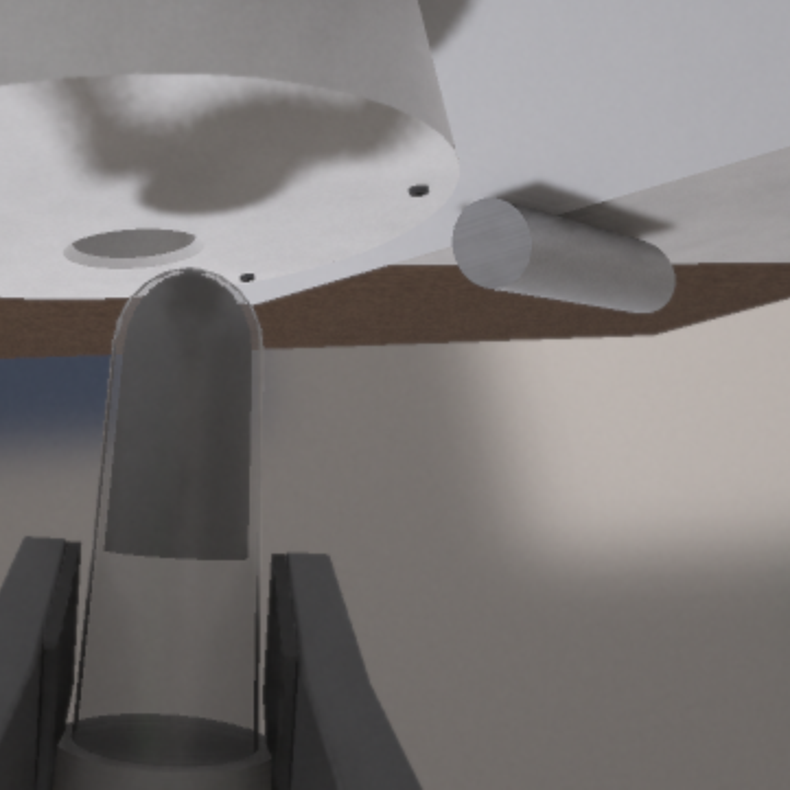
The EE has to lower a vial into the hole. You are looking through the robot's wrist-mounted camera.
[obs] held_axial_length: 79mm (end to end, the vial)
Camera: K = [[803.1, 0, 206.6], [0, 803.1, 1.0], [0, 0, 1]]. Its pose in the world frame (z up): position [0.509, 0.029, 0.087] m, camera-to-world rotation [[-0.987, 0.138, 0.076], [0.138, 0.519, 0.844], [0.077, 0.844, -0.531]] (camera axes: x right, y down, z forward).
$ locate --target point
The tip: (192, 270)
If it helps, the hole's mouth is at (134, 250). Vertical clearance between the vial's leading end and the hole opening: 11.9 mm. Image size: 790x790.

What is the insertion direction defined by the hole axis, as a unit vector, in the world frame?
[0.00, 0.00, -1.00]
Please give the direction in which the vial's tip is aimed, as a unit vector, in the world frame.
[-0.13, 0.01, -0.99]
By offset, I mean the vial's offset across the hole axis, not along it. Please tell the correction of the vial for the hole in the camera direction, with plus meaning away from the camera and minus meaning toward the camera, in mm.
+27.0 mm
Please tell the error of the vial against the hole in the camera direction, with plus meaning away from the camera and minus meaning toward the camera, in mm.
-27.0 mm
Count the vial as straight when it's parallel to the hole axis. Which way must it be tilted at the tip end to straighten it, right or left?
left
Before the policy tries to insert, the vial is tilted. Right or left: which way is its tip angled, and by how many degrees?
Right, 7 degrees
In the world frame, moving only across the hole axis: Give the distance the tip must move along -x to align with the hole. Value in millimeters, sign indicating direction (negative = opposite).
-16.1
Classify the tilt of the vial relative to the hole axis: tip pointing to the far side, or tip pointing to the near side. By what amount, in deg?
Near side, 1 degree
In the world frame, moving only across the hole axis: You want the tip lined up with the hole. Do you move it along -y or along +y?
+y
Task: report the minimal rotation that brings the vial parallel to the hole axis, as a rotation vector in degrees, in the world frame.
[-1, -7, 0]
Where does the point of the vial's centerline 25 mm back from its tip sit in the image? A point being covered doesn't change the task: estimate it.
(183, 420)
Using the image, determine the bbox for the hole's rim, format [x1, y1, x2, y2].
[72, 231, 196, 266]
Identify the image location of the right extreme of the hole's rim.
(196, 246)
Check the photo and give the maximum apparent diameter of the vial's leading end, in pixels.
28 px
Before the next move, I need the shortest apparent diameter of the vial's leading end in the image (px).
7 px
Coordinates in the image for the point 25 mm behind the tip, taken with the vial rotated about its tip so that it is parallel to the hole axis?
(202, 420)
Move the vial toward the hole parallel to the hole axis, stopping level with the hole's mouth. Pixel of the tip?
(188, 208)
